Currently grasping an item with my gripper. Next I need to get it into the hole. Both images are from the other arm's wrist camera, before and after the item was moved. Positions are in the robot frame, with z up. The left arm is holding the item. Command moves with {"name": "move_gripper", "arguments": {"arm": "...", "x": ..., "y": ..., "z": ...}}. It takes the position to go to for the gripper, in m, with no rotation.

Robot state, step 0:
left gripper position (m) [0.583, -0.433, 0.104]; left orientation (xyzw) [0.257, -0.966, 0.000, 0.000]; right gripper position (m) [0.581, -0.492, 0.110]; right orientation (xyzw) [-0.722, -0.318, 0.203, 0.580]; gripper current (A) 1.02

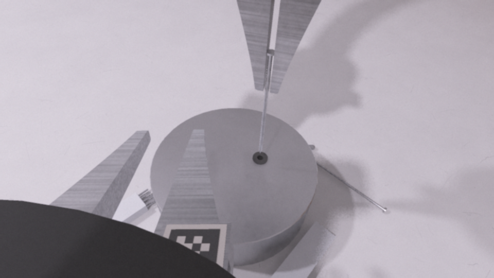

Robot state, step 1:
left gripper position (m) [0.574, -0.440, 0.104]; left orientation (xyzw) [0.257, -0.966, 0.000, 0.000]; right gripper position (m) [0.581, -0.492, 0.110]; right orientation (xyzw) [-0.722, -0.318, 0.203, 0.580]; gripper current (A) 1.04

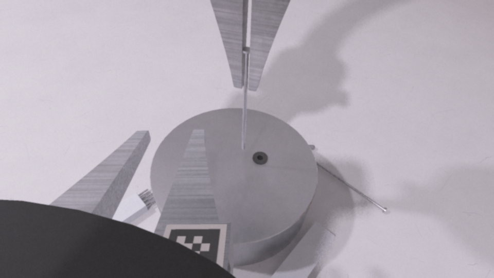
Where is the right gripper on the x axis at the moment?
0.581
